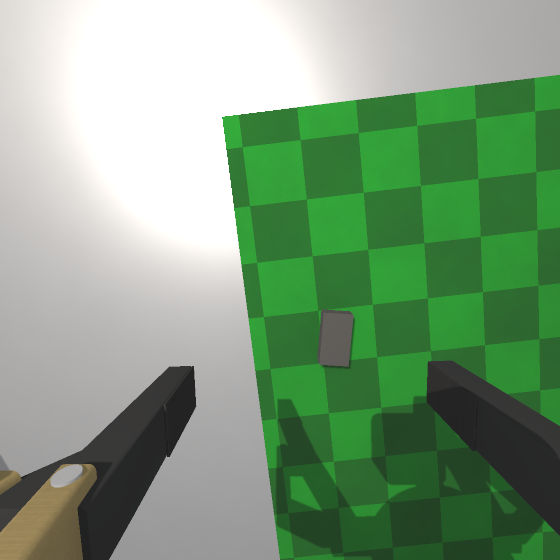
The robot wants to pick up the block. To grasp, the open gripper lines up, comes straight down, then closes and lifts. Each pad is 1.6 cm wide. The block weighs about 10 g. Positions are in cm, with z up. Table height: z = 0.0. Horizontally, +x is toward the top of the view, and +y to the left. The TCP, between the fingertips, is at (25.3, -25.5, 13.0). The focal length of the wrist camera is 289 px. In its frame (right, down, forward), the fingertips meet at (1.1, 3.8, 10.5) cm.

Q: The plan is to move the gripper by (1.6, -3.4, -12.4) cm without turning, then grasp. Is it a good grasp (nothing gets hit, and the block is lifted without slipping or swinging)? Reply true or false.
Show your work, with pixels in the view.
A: Open fingertips: (284, 291) and (391, 288)
Their height above the table: 0.6 cm
Way in: clear.
Between the pads: nothing. They close 0.9 cm to the side of it.
Answer: false

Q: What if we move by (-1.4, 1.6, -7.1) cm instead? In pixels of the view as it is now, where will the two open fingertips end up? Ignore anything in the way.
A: (204, 353) and (341, 350)
